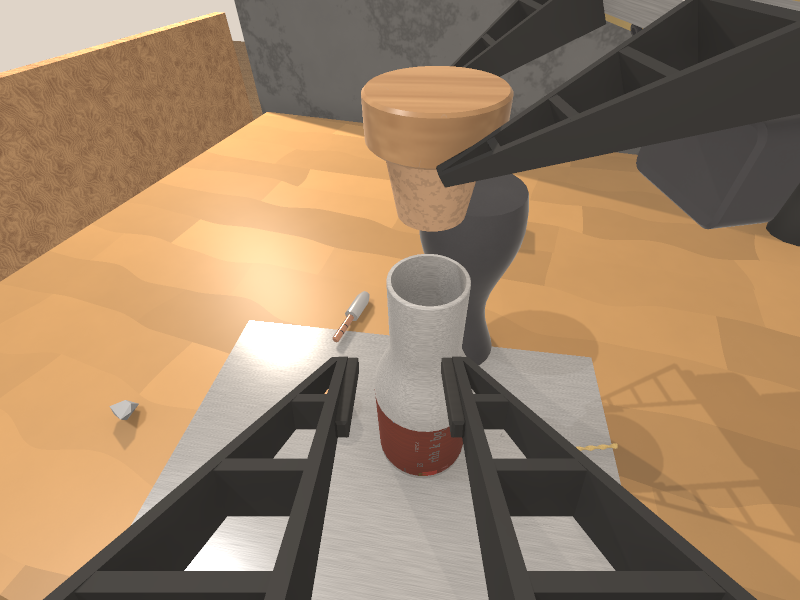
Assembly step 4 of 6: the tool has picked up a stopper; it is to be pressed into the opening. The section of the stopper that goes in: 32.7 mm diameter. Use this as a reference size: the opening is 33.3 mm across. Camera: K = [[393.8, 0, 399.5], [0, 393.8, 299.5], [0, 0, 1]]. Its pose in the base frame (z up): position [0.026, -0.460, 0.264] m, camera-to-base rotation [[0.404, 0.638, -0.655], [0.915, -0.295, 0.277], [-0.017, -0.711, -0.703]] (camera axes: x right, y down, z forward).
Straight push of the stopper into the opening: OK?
Yes. It's lined up and straight, so slide it straight in.

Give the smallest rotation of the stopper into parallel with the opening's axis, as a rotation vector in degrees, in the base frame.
[0, 0, 0]

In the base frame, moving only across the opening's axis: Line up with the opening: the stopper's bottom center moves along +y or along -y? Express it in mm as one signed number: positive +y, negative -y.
0.2

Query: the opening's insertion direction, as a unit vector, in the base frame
[0.00, 0.00, -1.00]

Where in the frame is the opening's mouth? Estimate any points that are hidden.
(428, 279)

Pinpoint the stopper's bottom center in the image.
(431, 211)

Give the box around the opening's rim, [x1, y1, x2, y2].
[390, 255, 466, 306]

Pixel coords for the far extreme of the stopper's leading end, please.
(432, 194)

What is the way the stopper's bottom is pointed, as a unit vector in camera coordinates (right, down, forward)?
[0.02, 0.71, 0.70]

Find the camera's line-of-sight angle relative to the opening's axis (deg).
48 deg

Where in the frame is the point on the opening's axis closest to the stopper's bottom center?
(431, 211)

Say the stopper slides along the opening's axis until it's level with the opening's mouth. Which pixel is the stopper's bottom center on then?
(428, 279)
